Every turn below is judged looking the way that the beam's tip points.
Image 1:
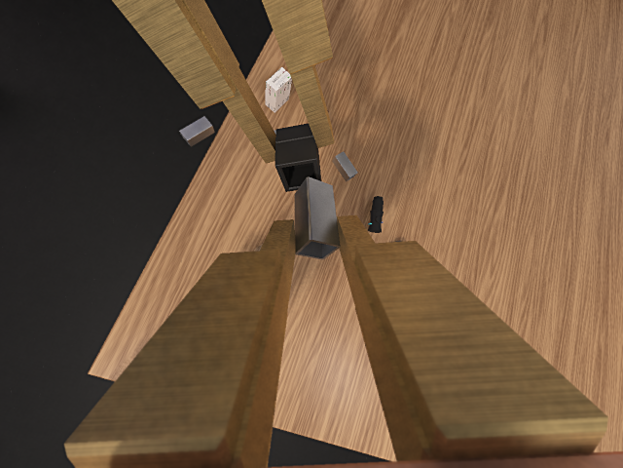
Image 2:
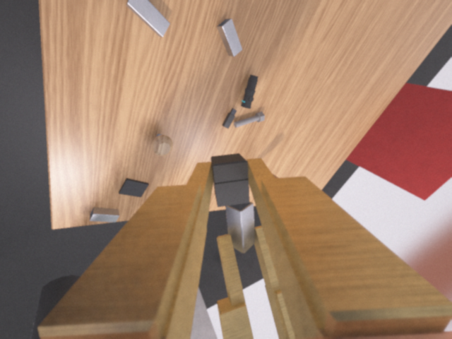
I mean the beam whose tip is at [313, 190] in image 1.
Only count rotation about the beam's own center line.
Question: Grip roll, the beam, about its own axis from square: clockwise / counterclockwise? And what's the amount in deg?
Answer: Clockwise, 32 degrees
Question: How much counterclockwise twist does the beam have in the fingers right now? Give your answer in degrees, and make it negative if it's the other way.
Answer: -32
